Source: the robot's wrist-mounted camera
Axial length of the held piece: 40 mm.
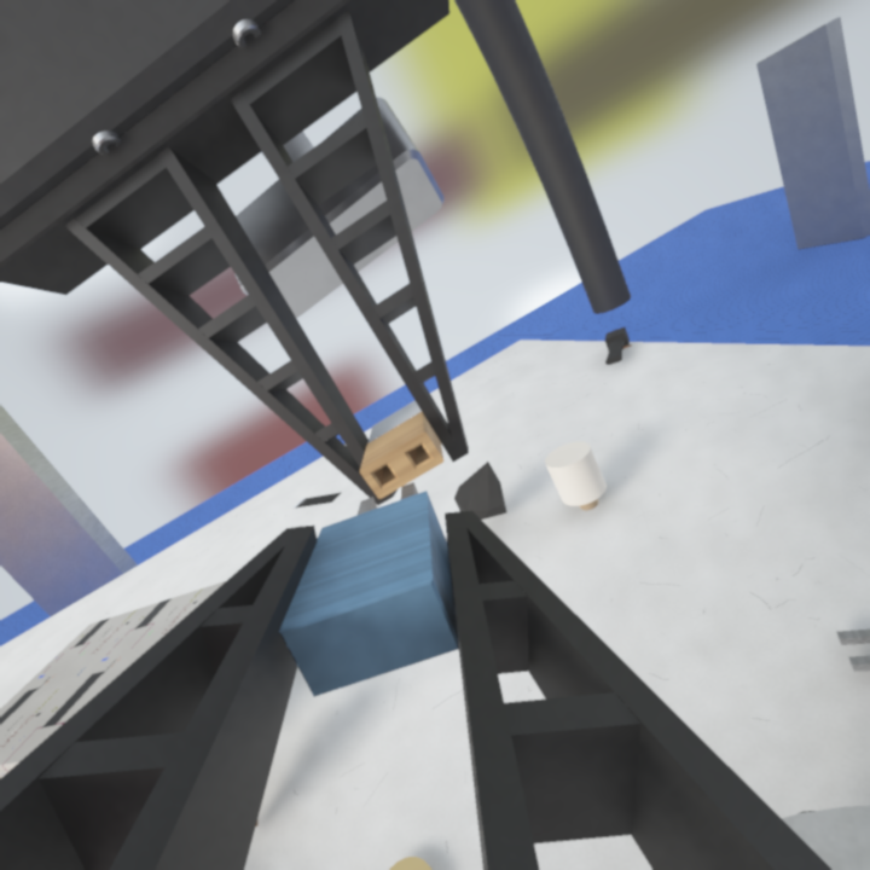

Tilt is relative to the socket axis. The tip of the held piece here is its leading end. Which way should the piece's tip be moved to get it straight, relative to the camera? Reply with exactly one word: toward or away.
toward

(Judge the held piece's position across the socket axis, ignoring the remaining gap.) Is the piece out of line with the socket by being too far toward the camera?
No

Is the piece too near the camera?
No

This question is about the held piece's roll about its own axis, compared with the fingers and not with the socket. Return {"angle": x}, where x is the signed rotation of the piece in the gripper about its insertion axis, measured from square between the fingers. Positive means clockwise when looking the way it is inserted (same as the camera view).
{"angle": -15}

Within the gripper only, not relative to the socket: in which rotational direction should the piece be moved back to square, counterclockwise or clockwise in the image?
Clockwise

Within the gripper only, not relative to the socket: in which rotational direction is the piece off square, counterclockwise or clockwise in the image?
Counterclockwise

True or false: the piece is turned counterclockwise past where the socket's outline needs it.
False

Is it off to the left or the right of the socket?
left
